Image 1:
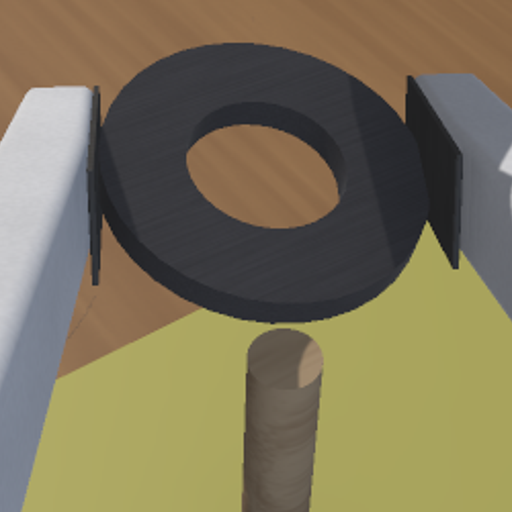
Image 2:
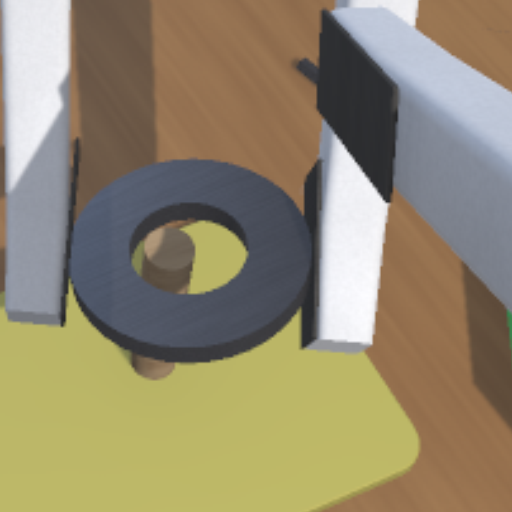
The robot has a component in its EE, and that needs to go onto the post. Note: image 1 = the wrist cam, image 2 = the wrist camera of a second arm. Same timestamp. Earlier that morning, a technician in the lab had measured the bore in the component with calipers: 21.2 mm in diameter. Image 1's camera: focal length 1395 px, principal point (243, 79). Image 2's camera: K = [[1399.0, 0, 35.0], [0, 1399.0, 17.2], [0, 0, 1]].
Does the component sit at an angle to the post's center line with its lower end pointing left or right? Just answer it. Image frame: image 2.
Right

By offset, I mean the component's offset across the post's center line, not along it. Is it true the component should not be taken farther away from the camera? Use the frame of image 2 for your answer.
No

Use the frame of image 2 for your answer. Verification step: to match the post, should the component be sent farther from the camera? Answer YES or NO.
YES

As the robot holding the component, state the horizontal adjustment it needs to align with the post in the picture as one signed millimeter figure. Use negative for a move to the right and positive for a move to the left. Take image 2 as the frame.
+4.1 mm

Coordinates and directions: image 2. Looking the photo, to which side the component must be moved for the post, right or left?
Left
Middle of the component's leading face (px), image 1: (259, 185)
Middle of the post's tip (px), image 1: (285, 358)
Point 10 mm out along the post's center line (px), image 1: (288, 309)
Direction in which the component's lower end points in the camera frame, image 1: [-0.19, 0.68, 0.71]
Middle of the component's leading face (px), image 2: (189, 264)
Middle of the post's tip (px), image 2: (169, 248)
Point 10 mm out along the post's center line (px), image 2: (174, 218)
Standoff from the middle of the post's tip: 17.4 mm
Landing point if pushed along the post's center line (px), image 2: (180, 315)
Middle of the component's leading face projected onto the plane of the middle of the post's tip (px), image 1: (256, 272)

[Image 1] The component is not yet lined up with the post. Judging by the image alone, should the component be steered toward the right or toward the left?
Toward the right

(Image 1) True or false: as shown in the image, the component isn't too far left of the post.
False
